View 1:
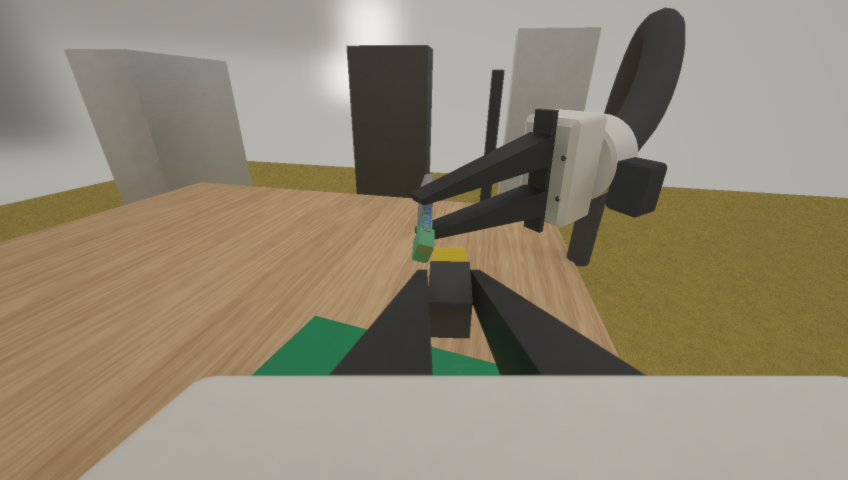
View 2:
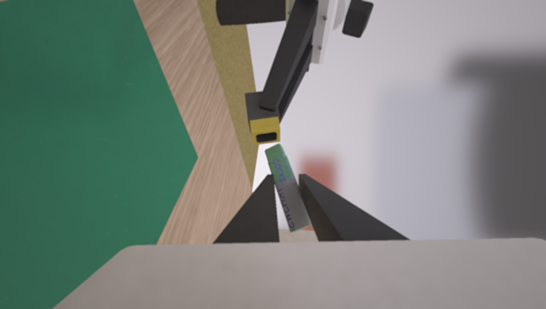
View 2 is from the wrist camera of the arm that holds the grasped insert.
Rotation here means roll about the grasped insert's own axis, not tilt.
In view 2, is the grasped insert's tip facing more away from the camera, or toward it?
Away

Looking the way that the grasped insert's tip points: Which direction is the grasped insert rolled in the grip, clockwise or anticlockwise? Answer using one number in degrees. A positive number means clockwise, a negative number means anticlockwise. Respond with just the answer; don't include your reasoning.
-21
